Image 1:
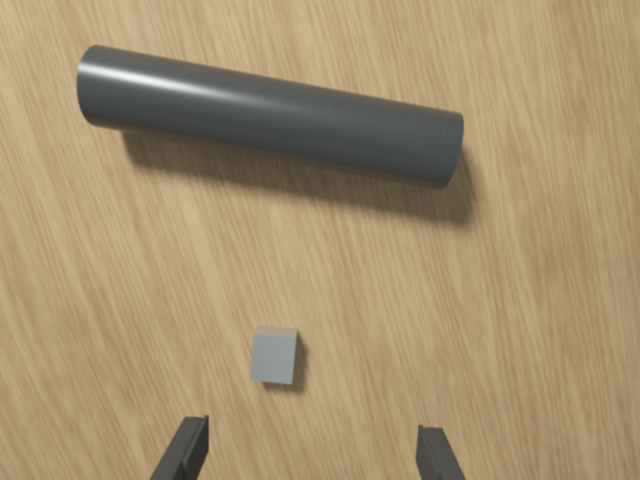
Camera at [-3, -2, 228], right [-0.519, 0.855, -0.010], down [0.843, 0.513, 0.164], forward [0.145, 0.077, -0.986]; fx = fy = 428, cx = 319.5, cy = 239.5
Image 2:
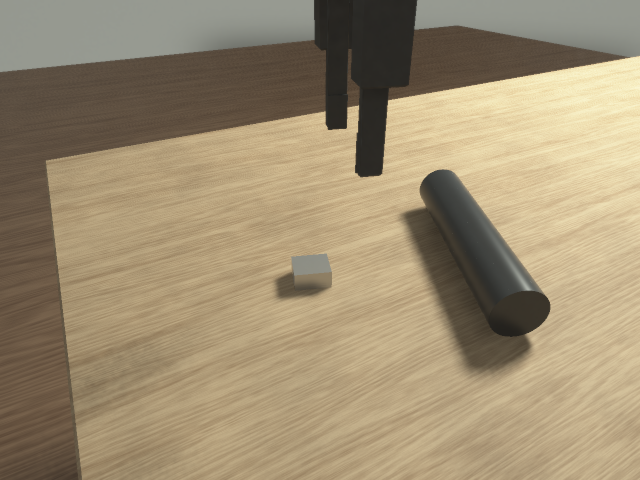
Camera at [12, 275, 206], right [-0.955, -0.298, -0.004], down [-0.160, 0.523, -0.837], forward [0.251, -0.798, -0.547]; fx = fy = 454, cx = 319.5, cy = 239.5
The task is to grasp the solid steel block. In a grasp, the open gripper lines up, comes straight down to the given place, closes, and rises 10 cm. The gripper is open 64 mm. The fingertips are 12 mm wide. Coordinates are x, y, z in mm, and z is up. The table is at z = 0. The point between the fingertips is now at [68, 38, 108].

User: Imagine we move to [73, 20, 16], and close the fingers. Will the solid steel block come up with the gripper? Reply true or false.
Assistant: false

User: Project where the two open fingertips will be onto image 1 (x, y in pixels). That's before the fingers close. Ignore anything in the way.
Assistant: [222, 316] and [345, 321]
